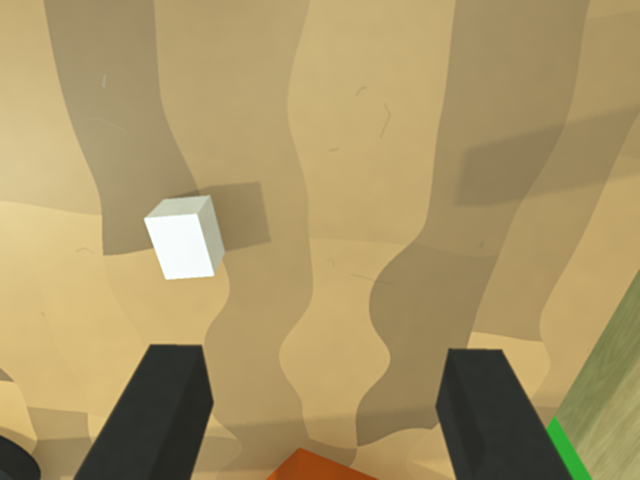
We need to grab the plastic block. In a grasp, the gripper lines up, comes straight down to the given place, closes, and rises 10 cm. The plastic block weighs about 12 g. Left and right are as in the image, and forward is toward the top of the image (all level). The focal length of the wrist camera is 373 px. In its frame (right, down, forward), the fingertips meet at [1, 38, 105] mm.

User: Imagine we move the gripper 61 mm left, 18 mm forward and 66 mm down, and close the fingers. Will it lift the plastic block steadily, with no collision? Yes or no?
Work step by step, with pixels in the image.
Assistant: Open fingertips: [101, 213] and [256, 215]
Their height above the table: 17 mm
Way in: clear.
The fingers overlap it by 3 mm from their tips.
Width at the pads: 22 mm
Once gripped, the pads press on it head-on.
Weight: about 12 g
Center of mass: [188, 236], 10 mm horizontally from the middle of where it's gripped
The pads can hold that.
Answer: Yes
